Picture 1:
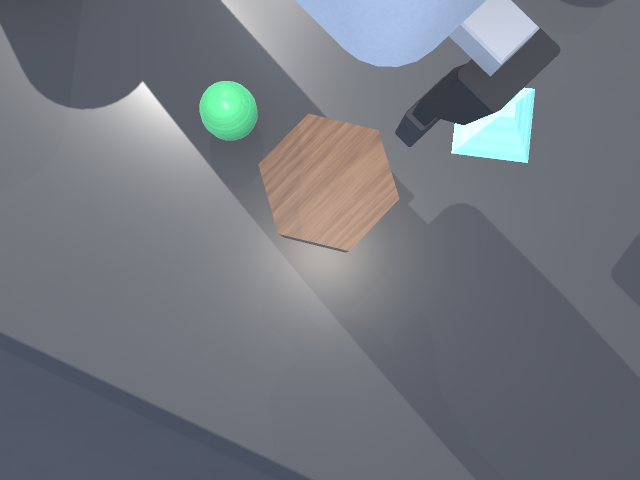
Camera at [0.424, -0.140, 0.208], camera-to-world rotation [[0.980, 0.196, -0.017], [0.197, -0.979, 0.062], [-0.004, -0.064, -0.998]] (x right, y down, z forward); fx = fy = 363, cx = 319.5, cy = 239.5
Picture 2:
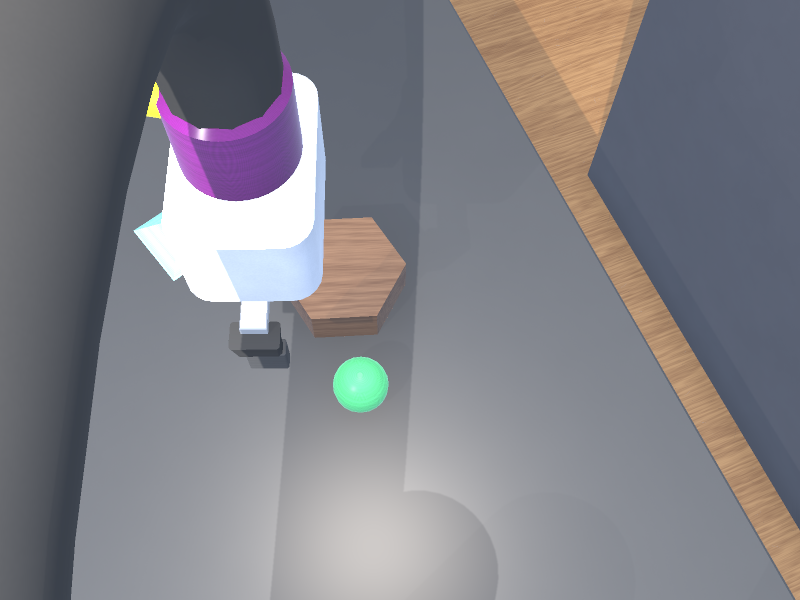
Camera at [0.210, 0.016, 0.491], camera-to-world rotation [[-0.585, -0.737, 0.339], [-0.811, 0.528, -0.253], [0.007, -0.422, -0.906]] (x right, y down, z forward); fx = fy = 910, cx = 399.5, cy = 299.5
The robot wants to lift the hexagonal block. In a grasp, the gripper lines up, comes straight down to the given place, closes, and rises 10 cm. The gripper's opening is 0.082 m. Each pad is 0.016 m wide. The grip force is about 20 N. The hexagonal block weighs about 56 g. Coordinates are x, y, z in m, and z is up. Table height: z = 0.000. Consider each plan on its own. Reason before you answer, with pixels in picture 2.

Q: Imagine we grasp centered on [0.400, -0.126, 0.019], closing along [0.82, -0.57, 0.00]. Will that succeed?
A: Open fingertips: [399, 211] and [401, 337]
Their height above the table: 0.019 m
Way in: clear.
The fingers overlap it by 0.008 m from their tips.
They only catch its edge, so the first finger pushes it aside.
Answer: No.

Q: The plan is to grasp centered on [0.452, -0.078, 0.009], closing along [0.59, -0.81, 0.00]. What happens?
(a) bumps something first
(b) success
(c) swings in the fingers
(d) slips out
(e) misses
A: Open fingertips: [257, 317] and [307, 201]
Their height above the table: 0.009 m
Way in: clear.
The fingers overlap it by 0.018 m from their tips.
They meet a corner or a slope.
That's too steep for friction to hold.
Answer: d
